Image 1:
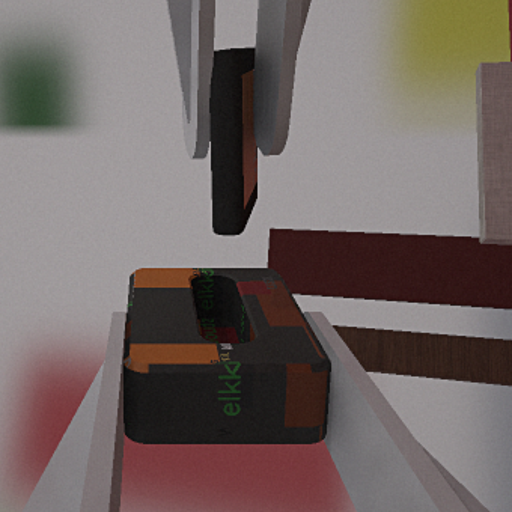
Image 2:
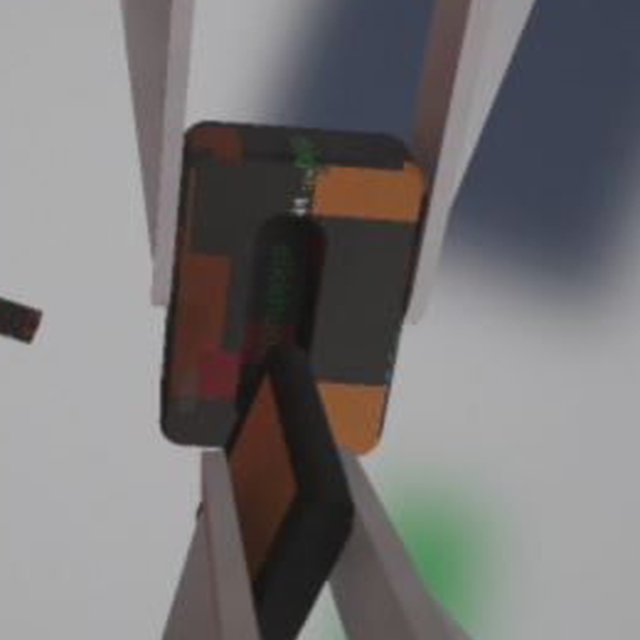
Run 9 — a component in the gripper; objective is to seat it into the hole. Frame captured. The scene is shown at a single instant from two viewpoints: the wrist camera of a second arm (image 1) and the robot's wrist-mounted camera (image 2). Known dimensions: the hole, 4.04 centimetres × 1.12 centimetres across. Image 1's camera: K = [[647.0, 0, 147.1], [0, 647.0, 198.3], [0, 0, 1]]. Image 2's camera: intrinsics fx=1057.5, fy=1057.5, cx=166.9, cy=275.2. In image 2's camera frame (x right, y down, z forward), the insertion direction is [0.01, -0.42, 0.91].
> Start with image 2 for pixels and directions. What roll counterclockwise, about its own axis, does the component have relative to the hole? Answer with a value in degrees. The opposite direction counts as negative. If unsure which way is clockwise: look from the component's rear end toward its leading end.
-15
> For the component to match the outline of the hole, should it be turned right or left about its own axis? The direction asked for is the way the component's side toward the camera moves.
left
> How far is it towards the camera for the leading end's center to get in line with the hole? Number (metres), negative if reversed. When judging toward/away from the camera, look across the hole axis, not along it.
0.0090
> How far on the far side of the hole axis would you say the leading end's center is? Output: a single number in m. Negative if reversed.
0.0090
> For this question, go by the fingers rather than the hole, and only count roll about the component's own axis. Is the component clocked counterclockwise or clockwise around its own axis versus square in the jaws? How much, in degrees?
21° clockwise
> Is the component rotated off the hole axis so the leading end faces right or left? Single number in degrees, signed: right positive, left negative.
-3
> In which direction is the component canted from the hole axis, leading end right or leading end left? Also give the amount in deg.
3° left
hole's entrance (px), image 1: [219, 303]
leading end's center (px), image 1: [237, 214]
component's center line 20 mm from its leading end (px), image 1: [235, 130]
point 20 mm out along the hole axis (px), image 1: [222, 218]
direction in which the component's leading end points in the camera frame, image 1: [0.05, 0.97, 0.23]
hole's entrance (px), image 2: [277, 328]
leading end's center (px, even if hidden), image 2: [249, 439]
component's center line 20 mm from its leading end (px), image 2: [265, 520]
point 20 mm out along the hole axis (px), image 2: [288, 389]
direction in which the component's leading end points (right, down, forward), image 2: [-0.04, -0.42, 0.91]
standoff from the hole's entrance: 0.0183 m
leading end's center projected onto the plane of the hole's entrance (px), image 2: [242, 379]
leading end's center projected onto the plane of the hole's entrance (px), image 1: [234, 286]
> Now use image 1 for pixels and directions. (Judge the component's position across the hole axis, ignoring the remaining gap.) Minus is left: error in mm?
3.4 mm
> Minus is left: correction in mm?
-3.4 mm
